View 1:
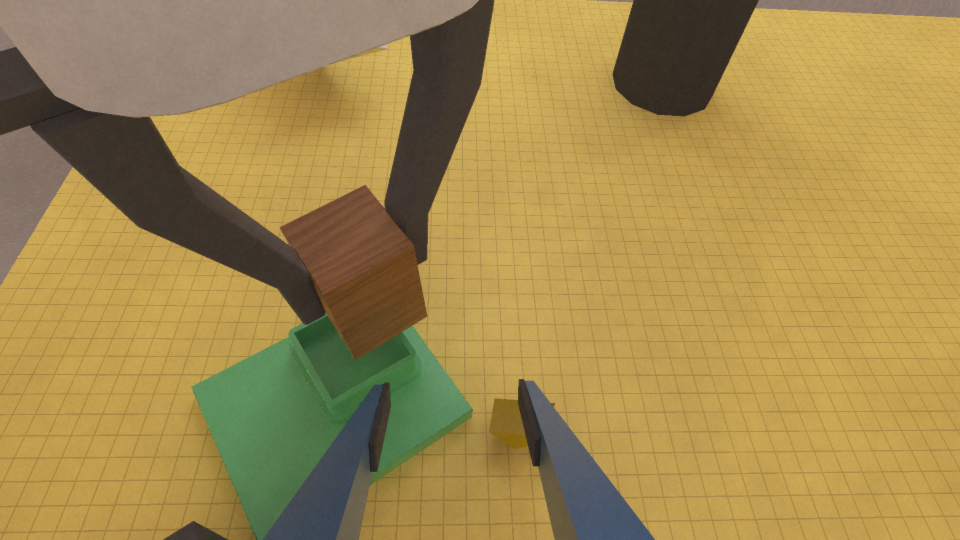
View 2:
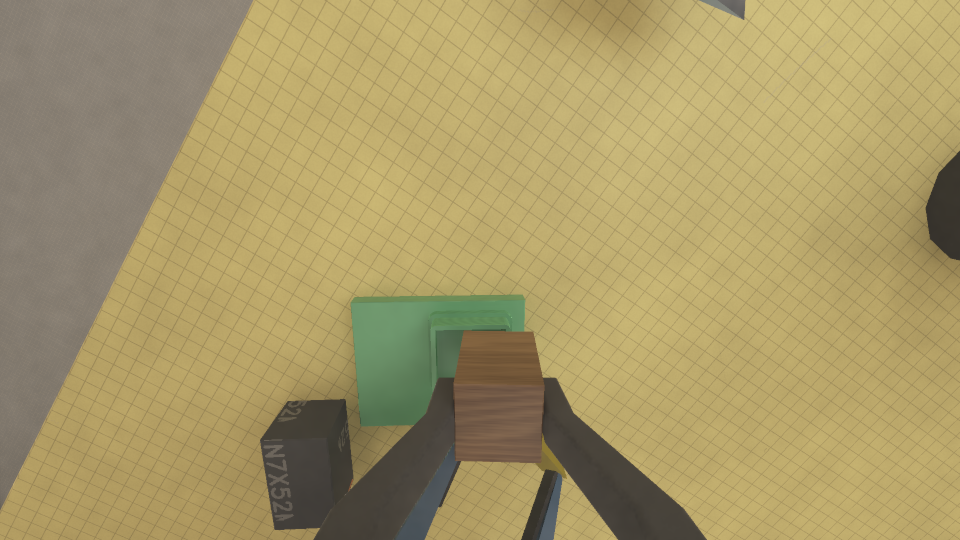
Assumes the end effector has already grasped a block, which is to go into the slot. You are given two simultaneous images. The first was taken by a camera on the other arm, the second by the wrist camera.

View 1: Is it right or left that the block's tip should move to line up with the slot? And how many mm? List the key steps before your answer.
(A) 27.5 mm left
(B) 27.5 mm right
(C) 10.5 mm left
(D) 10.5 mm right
Tip at (372, 308), slot at (351, 343)
Gap along the axis ≈ 9.1 mm
Pushed straight in, it lands at (374, 320)
Its miss has a component of 27.4 px right
Scale that way ≈ 2.6 px/mm
Offset = 27.4 / 2.6 = 10.5 mm
=> C
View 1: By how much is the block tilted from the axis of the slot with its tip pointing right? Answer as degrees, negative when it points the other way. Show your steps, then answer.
Tip at (372, 308)
30 mm back along its center line: (356, 266)
If it were straight, that would be at (363, 262)
The difference has a component of 7.2 px left
At about 3.0 px/mm, that's 7.2 / 3.0 = 2.4 mm
Its tail end leans asin(2.4 / 30) = 5° that way, so its tip points right
=> +5
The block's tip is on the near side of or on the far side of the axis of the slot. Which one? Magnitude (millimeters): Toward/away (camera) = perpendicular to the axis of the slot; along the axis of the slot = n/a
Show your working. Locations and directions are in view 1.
View 1: tip at (372, 308), slot at (351, 343)
View 2: tip at (498, 362), slot at (470, 362)
Let g be the gap along the axis, d the offset away from view 1's camera, and s the offset to the right in view 1
s ≈ 10.5 mm
In view 1 it looks 10.5 mm out along the axis: 0.49 g + 0.87 d - 0.04 s = 10.5
In view 2 it looks 0.9 mm out along the axis: 0.45 g - 0.84 d + 0.29 s = 0.9
Solving: g = 9.1 mm, d = 7.4 mm
=> Far side, 7.4 mm
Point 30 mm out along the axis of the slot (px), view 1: (340, 302)
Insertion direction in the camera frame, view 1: [-0.06, 0.59, 0.81]
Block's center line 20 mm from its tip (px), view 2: (498, 384)
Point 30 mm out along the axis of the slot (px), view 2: (472, 395)
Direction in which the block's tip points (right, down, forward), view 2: [0.04, -0.25, 0.97]
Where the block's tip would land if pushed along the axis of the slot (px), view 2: (496, 353)
